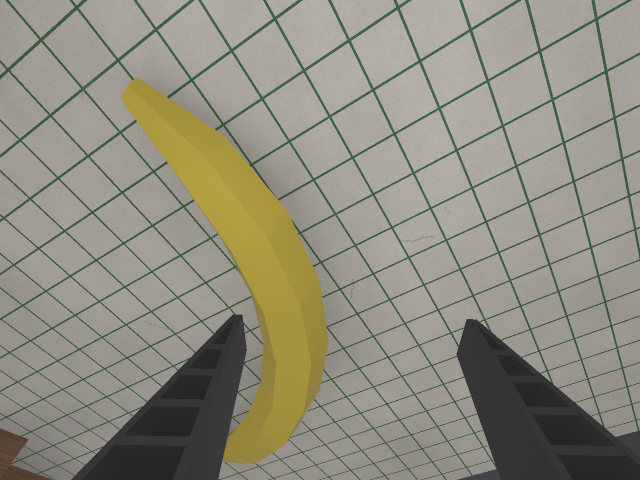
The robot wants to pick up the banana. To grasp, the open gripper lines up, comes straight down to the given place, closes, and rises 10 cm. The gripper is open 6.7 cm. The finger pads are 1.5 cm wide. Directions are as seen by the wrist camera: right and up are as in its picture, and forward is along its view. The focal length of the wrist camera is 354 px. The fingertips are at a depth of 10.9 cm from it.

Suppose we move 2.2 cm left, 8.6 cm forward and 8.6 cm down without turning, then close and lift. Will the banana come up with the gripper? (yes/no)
no

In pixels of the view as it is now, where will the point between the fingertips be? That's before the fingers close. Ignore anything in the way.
[299, 448]

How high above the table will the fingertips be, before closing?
0.2 cm
